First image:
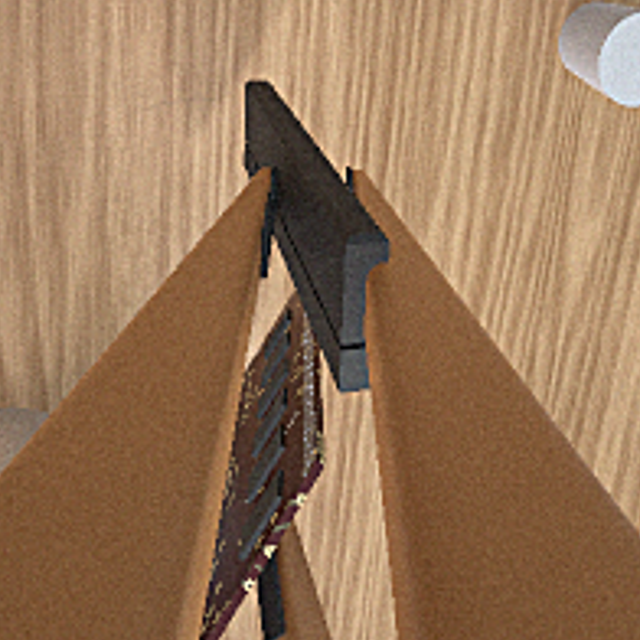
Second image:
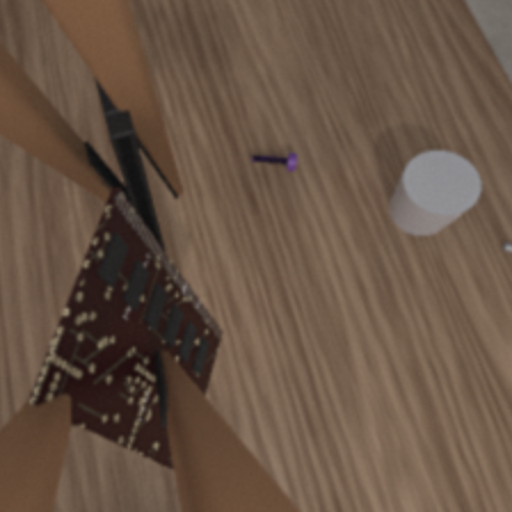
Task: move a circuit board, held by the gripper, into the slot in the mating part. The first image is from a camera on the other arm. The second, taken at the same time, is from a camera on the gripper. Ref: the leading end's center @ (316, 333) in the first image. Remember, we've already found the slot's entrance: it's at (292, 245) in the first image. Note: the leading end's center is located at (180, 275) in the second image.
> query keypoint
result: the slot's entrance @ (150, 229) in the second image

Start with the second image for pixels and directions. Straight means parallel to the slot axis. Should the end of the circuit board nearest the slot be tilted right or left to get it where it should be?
left
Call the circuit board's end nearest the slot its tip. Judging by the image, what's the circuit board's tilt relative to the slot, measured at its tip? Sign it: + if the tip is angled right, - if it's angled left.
31°
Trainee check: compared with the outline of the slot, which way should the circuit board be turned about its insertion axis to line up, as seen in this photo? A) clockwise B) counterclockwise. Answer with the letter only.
A
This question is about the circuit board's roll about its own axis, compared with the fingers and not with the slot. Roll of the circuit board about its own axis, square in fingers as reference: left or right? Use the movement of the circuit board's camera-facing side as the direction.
Left
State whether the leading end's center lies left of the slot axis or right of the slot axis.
Right
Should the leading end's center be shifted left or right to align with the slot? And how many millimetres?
Left, 5 mm
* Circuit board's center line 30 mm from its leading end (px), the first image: (242, 455)
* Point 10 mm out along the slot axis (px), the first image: (291, 290)
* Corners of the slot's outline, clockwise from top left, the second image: (118, 142), (130, 139), (169, 282), (162, 284)
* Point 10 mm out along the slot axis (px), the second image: (157, 255)
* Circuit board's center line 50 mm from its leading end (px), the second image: (129, 434)
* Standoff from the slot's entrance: 19 mm
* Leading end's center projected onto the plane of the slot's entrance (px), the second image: (165, 222)
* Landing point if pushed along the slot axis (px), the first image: (320, 246)
